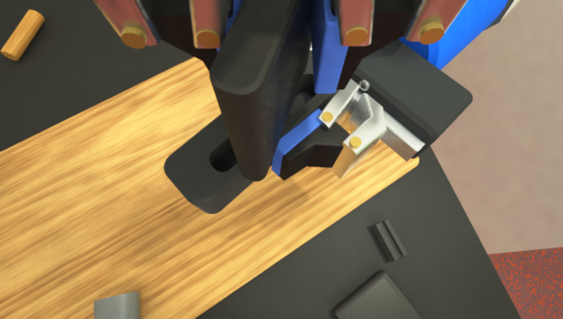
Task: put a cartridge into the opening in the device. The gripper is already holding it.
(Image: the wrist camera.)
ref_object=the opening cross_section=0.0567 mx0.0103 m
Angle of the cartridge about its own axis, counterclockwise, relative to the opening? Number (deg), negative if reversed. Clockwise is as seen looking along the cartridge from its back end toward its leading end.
28
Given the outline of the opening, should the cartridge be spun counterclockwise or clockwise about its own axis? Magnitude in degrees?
Clockwise, 28°
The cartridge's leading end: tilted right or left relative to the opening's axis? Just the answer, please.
Left
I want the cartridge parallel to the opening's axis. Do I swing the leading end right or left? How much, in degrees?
Right, 3°
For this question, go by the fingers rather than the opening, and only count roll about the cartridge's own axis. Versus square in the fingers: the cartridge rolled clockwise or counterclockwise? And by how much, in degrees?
Clockwise, 19°
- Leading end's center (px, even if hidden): [276, 113]
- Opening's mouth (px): [268, 120]
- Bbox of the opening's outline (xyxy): [210, 73, 320, 171]
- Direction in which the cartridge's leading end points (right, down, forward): [-0.03, 0.34, 0.94]
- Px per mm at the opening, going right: 2.5
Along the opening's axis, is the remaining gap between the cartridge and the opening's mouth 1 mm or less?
No
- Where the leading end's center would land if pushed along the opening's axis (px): [276, 119]
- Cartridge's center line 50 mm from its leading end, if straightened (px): [266, 7]
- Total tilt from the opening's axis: 3°
